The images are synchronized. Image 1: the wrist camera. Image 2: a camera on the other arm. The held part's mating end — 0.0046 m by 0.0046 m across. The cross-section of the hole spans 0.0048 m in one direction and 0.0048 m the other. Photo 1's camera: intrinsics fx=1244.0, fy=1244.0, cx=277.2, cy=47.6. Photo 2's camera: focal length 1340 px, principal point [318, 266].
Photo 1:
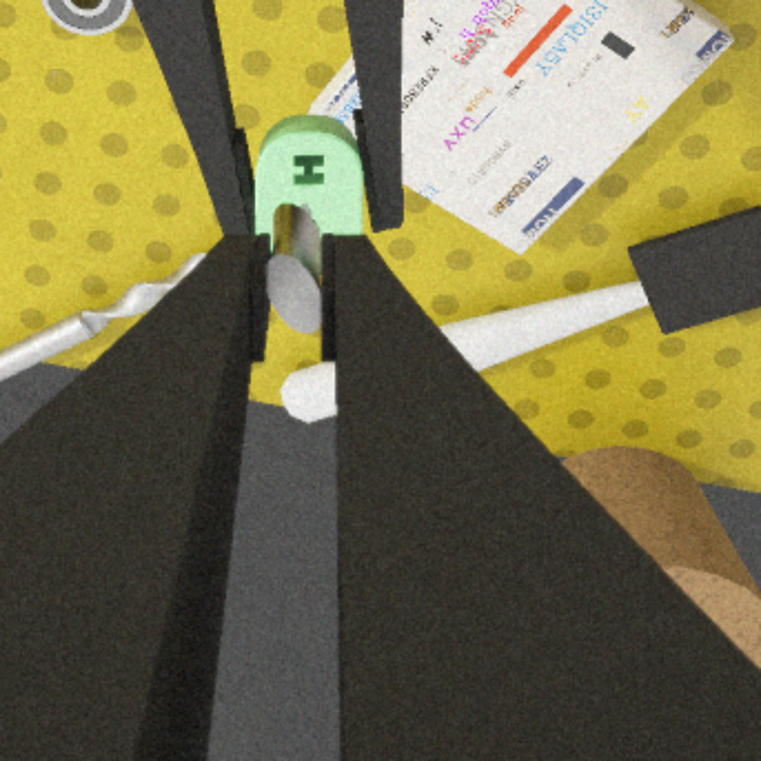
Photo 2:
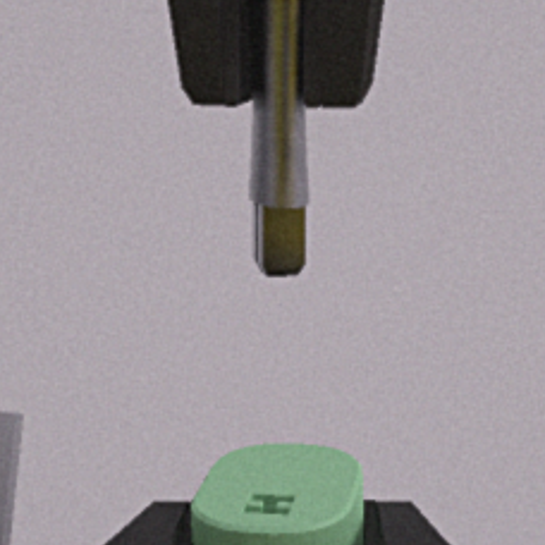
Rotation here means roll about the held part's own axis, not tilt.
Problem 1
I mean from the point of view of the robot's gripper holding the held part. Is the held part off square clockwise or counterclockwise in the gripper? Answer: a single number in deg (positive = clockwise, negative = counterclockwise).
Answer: -25
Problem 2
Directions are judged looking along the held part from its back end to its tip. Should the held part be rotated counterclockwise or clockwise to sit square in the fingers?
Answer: Clockwise
